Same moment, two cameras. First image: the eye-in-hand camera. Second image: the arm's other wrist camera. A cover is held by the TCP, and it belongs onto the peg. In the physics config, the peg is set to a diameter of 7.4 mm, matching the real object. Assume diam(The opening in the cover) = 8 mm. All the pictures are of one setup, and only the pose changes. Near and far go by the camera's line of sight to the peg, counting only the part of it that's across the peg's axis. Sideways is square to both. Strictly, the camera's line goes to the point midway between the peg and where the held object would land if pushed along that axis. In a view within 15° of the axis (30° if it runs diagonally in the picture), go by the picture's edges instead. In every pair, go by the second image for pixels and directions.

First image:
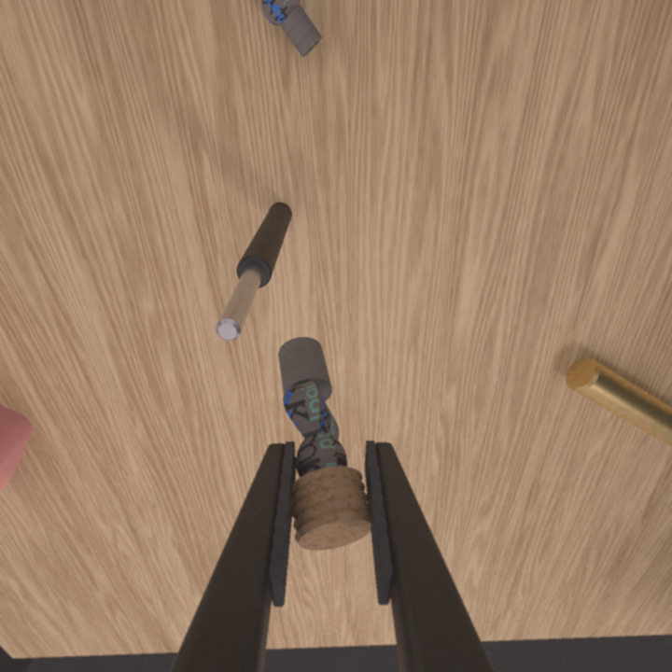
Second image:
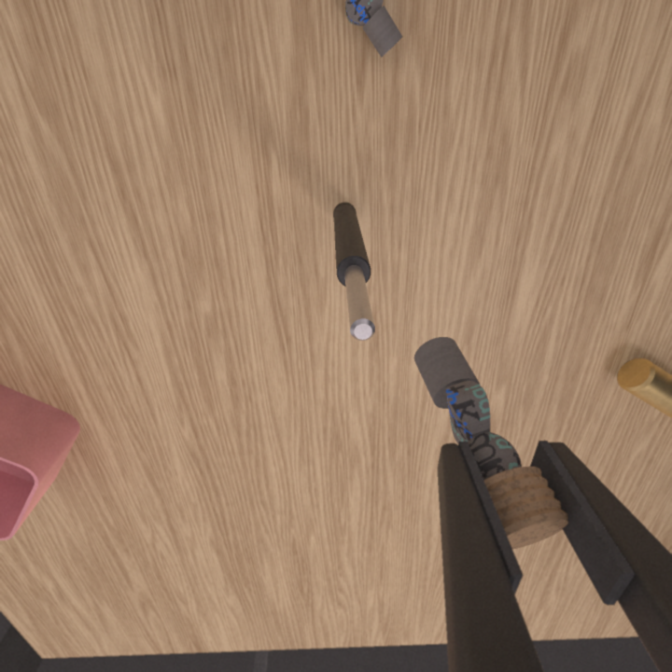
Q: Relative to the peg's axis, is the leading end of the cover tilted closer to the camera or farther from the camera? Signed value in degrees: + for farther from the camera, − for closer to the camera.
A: -18
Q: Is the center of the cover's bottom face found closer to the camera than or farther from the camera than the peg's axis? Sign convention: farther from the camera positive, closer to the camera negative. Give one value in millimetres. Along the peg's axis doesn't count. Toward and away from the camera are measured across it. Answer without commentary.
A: 12
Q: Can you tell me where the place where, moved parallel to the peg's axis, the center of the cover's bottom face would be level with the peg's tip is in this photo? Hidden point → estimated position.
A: [432, 347]
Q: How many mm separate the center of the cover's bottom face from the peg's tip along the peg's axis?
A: 3 mm

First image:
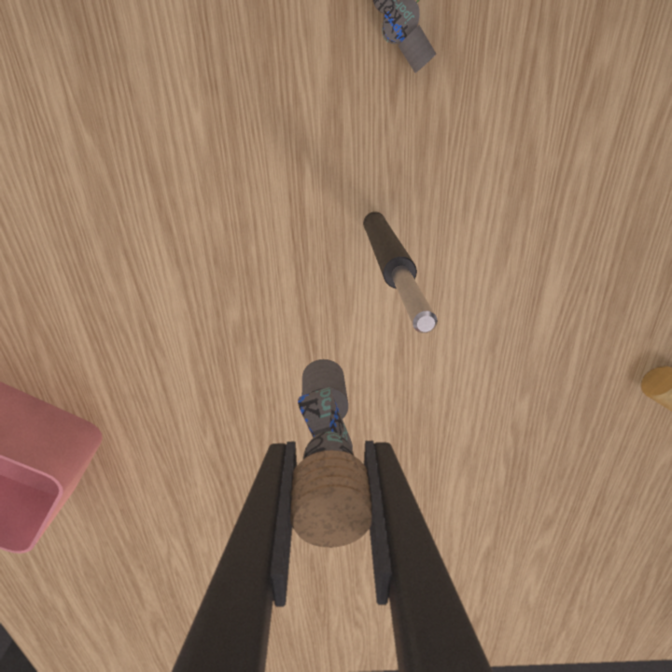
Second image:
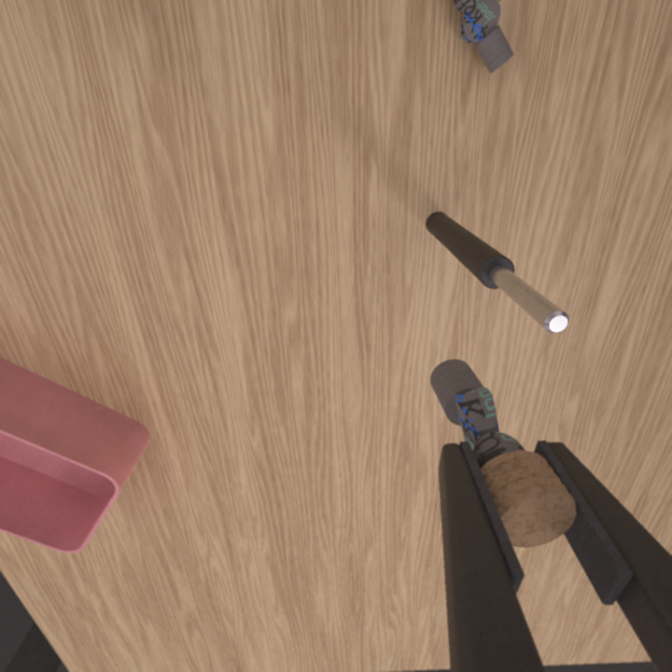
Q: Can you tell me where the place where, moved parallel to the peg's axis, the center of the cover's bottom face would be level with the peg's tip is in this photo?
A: [448, 372]
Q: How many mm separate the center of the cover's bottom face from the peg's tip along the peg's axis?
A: 3 mm

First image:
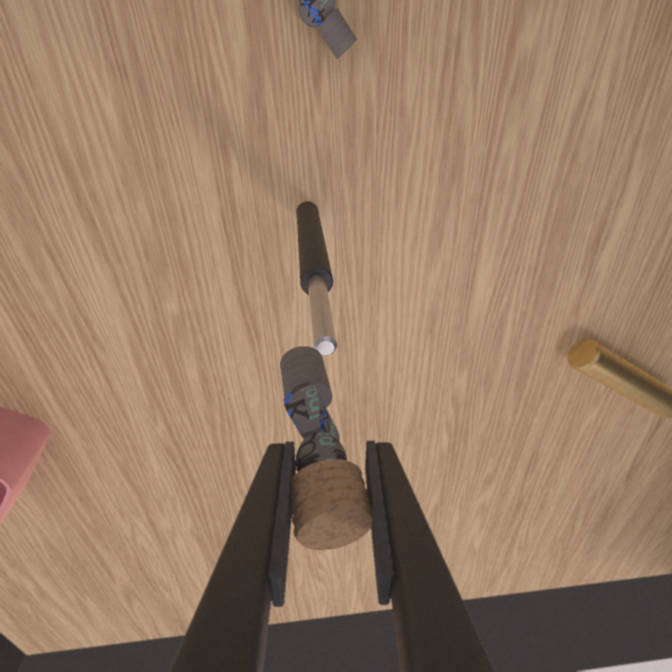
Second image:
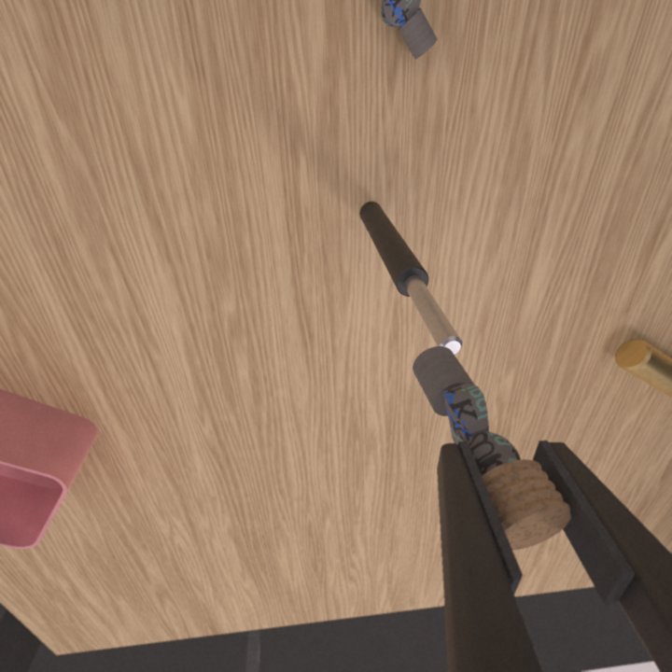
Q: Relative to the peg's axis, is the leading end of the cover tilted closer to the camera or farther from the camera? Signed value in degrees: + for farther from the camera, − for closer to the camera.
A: -6
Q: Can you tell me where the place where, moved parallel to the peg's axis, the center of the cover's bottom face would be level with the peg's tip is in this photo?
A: [427, 352]
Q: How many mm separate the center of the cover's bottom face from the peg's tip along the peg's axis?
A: 5 mm
